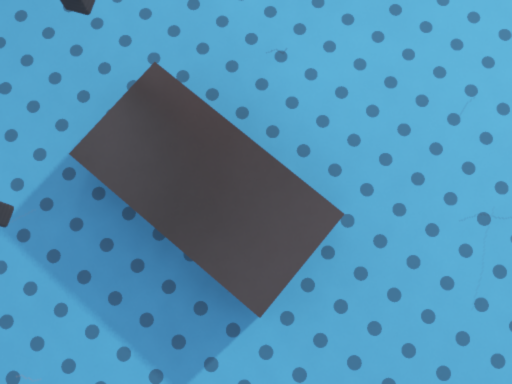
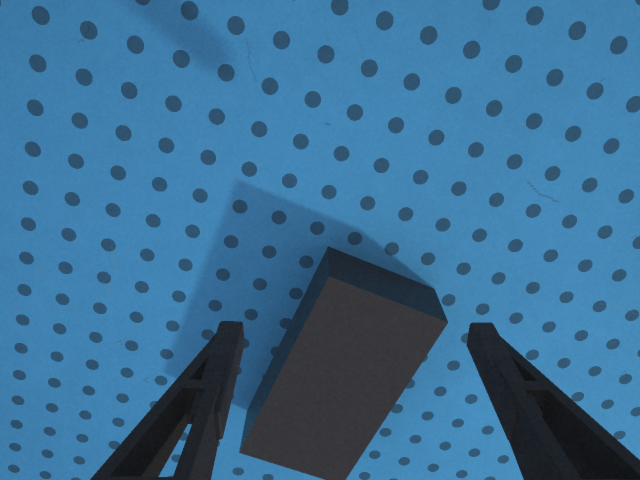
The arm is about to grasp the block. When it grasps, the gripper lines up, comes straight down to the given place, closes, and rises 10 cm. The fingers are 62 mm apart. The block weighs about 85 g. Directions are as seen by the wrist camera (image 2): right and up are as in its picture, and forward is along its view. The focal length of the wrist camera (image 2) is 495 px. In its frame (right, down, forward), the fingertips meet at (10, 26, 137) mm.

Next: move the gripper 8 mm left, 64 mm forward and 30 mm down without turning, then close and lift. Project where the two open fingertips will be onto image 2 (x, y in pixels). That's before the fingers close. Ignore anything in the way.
(249, 377) and (401, 378)

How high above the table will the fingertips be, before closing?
9 mm

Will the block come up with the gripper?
Yes

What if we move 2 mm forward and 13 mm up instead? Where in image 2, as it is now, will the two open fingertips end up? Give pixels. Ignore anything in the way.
(245, 286) and (465, 287)

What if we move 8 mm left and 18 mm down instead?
(216, 398) and (440, 400)

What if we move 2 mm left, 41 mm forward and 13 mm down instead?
(257, 346) and (429, 347)

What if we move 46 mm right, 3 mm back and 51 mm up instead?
(410, 145) and (638, 147)

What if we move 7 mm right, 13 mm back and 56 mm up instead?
(264, 118) and (511, 119)

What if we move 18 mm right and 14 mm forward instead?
(310, 324) and (512, 325)

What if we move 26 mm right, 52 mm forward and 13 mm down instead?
(332, 340) and (494, 341)
